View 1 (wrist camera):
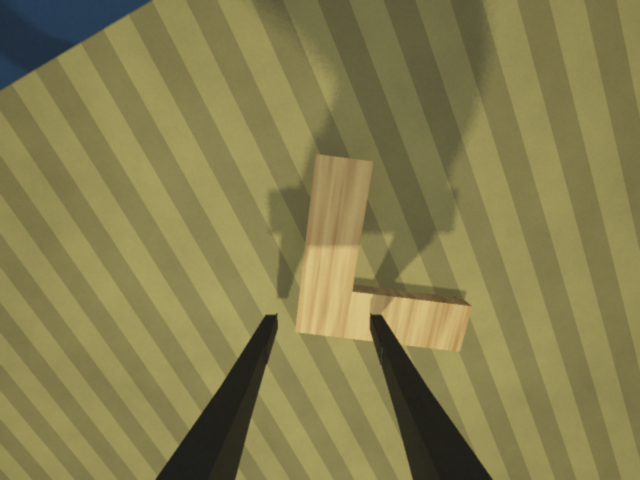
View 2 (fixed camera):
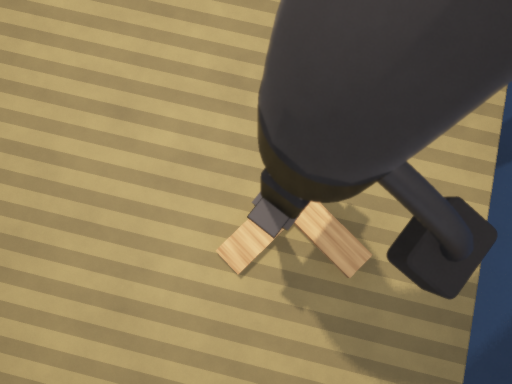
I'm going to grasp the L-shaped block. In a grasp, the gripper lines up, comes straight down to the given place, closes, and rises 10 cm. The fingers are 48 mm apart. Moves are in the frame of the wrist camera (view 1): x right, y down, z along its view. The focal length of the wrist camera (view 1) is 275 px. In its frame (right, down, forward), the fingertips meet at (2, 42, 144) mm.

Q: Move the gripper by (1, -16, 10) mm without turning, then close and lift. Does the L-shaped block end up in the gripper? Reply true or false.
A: false

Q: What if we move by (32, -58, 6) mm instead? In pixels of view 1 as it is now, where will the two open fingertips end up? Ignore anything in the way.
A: (337, 210) and (426, 210)

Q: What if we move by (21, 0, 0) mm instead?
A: (317, 320) and (409, 320)

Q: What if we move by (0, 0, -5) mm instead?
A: (276, 323) and (371, 323)

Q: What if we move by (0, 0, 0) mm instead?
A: (277, 320) and (369, 320)

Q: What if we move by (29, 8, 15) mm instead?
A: (331, 327) and (414, 327)
